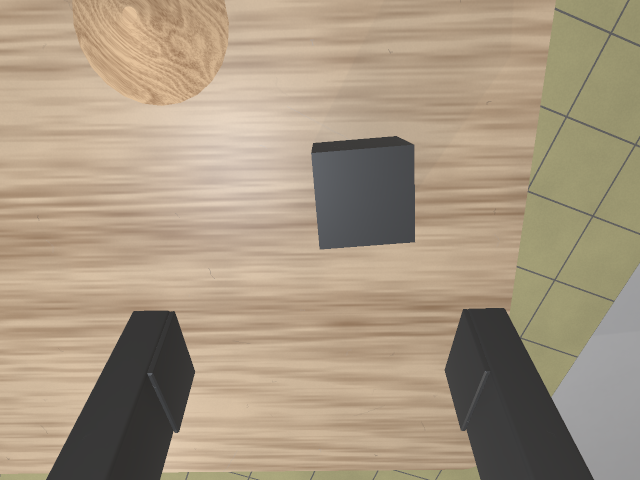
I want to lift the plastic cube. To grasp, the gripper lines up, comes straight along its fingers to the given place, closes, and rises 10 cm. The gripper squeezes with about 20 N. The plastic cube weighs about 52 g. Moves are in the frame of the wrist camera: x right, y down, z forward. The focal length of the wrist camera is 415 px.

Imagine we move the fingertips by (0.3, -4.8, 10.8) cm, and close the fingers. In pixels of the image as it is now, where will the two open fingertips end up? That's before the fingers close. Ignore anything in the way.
(263, 190) and (389, 189)

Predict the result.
A finger hits the plastic cube on the way in.
